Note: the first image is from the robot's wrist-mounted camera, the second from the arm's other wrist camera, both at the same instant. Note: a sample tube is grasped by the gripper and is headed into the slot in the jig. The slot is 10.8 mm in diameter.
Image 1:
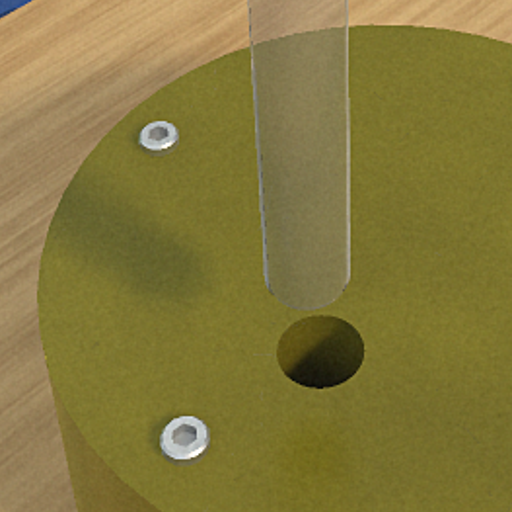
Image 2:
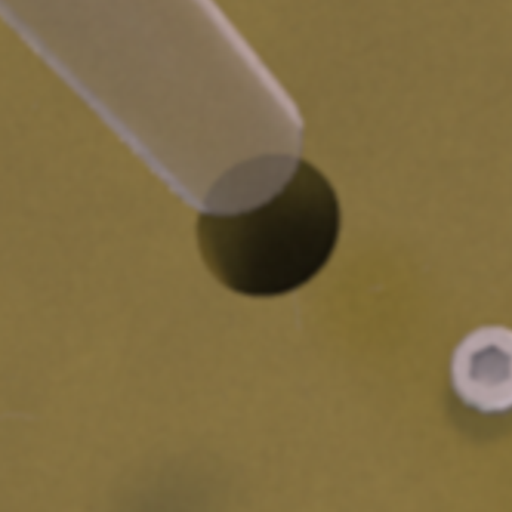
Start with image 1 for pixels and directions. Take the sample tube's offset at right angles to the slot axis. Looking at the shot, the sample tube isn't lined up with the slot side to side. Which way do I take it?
Right
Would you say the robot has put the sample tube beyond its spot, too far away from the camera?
No
